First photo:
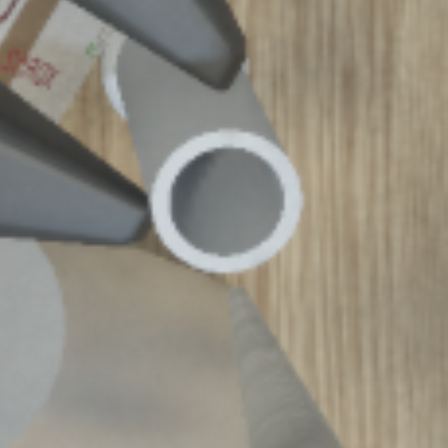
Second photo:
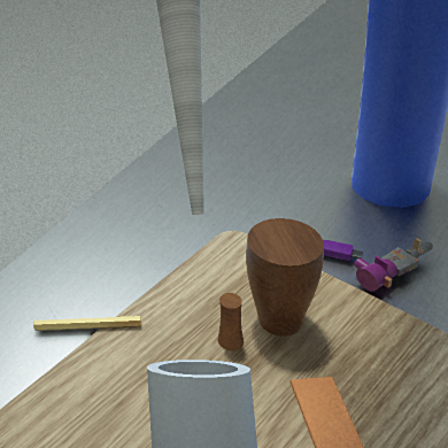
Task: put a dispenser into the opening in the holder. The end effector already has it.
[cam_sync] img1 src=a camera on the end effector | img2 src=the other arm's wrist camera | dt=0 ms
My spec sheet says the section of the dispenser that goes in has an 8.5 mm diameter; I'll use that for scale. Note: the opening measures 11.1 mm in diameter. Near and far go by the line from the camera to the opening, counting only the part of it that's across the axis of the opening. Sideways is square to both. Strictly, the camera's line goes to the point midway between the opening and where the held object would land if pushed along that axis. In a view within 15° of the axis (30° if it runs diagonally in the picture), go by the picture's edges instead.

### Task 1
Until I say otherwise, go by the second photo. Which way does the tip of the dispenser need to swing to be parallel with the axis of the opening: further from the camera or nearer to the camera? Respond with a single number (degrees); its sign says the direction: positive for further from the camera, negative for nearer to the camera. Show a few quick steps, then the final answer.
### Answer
Tip at (197,214)
30 mm back along its center line: (180,22)
If it were straight, that would be at (182,23)
The difference has a component of 1.3 px nearer to the camera
At about 2.37 px/mm, that's 1.3 / 2.37 = 0.5 mm
Its rear end leans asin(0.5 / 30) = 1° that way, so its tip points further from the camera
Answer: -1
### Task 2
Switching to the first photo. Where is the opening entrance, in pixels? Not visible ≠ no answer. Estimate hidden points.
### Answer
(226,201)
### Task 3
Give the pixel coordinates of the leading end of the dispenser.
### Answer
(237,295)
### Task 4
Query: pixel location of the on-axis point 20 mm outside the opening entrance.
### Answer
(256,279)
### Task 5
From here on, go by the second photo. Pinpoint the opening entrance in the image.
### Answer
(197,367)
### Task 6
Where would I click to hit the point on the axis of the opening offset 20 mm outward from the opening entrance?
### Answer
(186,227)
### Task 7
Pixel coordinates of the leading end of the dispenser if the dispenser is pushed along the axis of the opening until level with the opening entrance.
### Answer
(210,369)
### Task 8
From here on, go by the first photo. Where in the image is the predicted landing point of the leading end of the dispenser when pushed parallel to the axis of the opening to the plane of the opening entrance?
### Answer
(207,209)
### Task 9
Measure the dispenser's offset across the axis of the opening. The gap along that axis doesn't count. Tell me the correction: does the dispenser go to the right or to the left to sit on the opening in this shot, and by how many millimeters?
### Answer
To the right, 1.9 millimeters
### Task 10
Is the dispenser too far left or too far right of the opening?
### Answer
left
